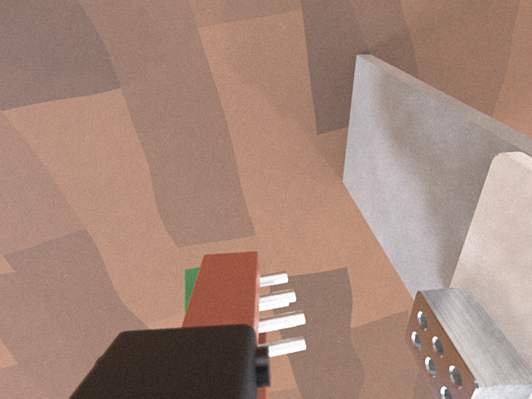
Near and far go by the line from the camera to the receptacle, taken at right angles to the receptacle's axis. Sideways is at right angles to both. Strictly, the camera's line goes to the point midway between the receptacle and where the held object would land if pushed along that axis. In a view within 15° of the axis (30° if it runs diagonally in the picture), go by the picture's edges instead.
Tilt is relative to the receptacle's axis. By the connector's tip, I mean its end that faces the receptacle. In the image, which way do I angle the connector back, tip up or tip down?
Tip down

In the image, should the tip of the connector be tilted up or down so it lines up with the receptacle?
down

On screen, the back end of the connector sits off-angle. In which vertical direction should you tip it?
Up

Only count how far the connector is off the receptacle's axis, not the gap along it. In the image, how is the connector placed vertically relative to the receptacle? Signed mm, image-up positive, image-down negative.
+15.0 mm

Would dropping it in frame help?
Yes

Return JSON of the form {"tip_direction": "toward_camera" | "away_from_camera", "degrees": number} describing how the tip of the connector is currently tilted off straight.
{"tip_direction": "away_from_camera", "degrees": 2}

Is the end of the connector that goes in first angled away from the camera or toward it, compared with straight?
away

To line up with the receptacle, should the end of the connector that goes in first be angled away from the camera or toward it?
toward
